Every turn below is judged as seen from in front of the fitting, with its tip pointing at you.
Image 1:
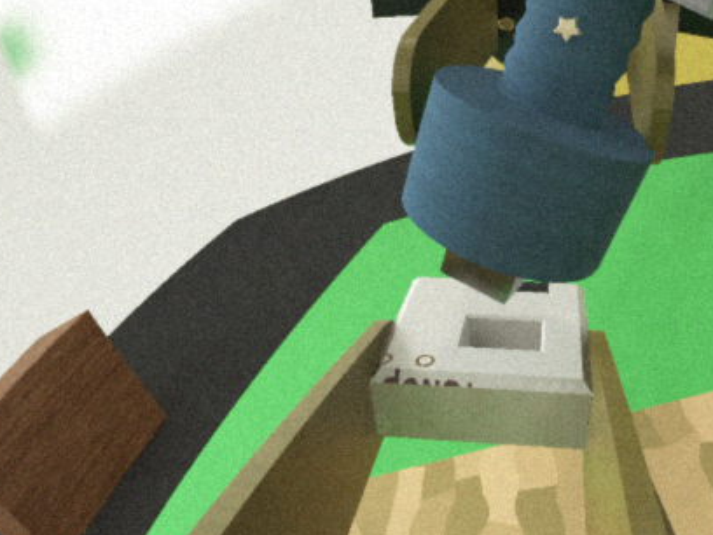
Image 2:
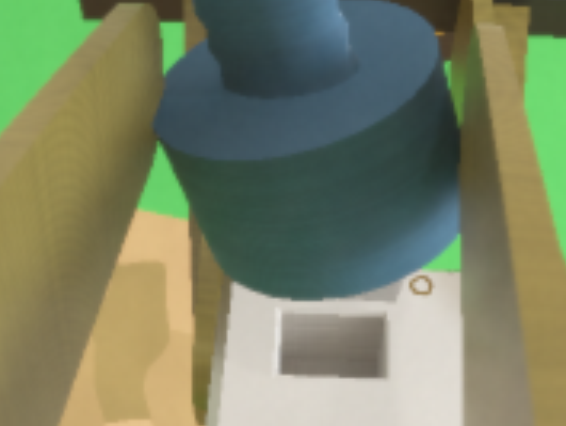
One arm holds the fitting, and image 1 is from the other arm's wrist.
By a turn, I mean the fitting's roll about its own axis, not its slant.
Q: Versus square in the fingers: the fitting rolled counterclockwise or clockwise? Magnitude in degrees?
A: Counterclockwise, 15.2 degrees

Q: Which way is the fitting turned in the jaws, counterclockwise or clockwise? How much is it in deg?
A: Counterclockwise, 15.2 degrees
